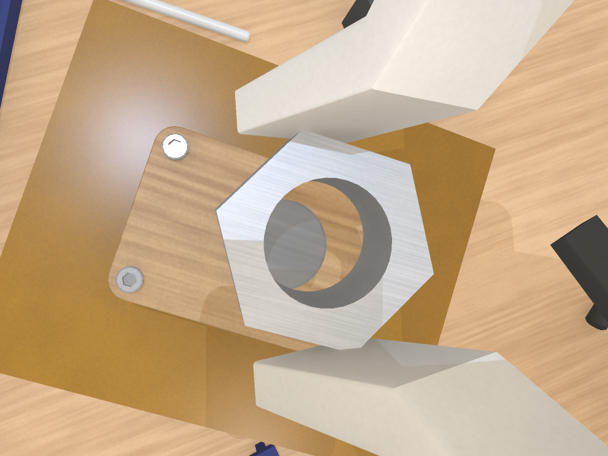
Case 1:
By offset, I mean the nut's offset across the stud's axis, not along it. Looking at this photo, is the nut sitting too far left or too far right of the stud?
It's sitting too far right.
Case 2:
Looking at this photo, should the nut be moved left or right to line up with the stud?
It should be moved left.
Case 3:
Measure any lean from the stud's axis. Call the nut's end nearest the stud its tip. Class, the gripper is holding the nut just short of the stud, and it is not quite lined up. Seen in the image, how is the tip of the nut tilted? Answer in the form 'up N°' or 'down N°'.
up 4°
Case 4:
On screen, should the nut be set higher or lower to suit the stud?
lower
